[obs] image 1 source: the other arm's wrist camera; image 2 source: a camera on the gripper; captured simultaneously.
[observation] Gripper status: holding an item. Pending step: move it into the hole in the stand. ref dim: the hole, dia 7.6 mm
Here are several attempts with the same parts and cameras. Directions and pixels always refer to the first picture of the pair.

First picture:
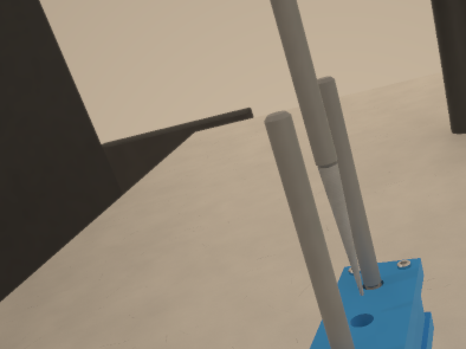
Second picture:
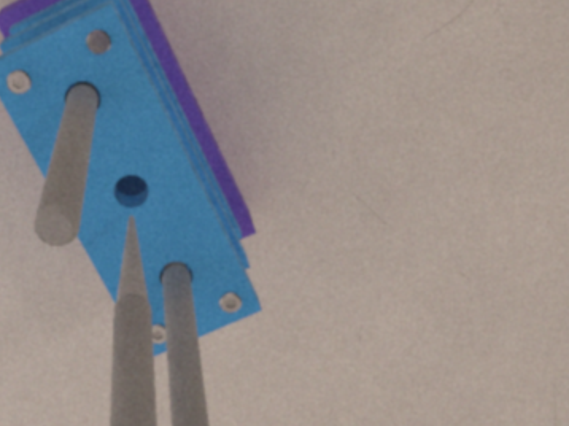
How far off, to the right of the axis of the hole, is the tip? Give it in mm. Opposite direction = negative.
2.1
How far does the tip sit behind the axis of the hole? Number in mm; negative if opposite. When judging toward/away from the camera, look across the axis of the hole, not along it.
2.3
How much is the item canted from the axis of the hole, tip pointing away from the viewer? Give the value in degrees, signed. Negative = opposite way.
0
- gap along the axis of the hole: 7.5 mm

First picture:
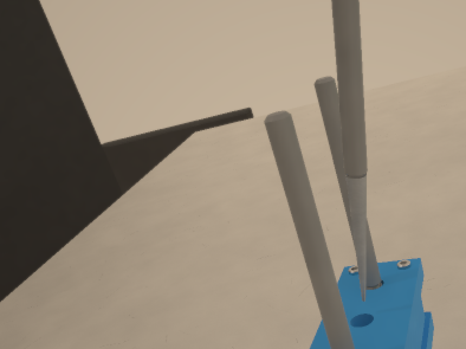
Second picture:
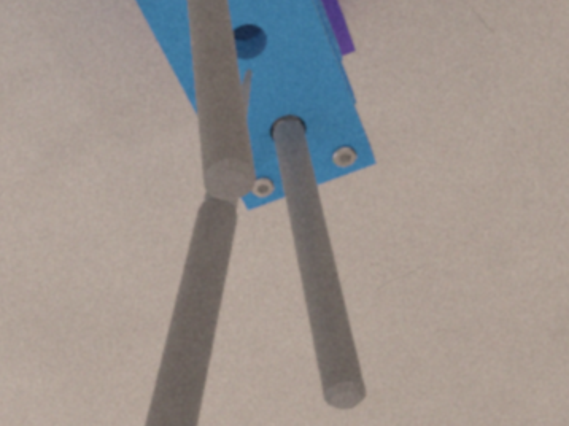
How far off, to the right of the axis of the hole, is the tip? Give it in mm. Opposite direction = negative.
2.2
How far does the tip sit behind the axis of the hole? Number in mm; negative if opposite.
2.5
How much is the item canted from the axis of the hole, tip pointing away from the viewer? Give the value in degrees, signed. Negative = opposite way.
8
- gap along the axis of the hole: 5.4 mm
